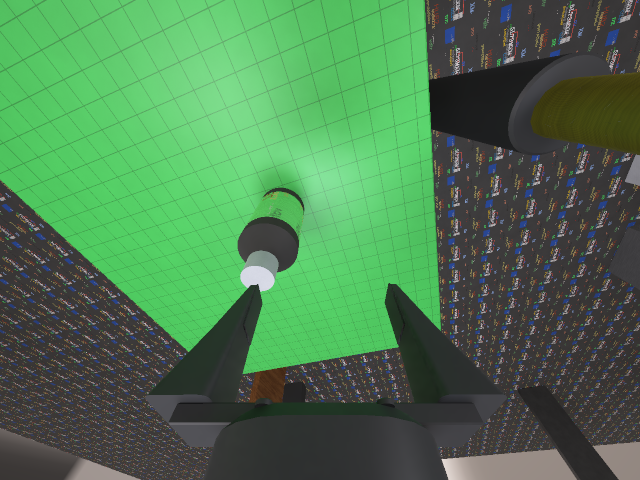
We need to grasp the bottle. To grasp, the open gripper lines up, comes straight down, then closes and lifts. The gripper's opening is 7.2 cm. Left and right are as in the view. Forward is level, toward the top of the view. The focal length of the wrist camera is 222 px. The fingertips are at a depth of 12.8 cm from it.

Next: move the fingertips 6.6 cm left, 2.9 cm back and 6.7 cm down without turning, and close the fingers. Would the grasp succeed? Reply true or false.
true

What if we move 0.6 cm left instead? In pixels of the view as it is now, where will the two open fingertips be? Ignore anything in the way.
(249, 293) and (375, 293)

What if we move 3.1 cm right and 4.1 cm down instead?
(316, 252) and (415, 252)

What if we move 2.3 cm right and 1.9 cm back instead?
(302, 316) and (418, 315)

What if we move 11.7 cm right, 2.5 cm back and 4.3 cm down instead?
(423, 277) and (515, 277)
